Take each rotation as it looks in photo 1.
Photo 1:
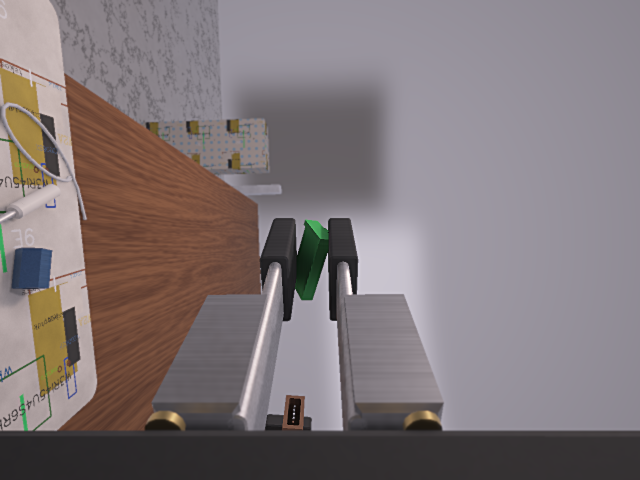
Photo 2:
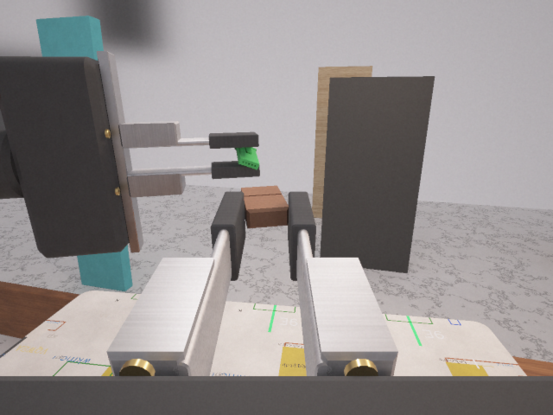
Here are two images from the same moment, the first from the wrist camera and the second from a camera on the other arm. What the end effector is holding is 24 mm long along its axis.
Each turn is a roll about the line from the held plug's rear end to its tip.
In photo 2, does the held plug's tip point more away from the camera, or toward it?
Toward

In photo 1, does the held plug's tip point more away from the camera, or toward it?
Away

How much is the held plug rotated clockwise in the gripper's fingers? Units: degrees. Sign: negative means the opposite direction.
-22.7
